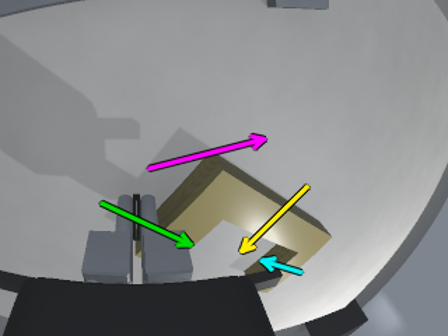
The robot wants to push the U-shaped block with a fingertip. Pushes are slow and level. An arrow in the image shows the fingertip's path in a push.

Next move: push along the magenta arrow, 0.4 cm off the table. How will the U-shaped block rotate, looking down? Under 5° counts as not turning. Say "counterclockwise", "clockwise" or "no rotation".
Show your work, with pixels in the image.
The push goes from (149, 168) to (264, 139).
In the image, it goes mostly right.
The center of mass is at (258, 232). Projected to the push's height, it's at (254, 226).
The push's line passes above the center of mass.
Pushing right, above the center of mass, turns it clockwise.
Answer: clockwise
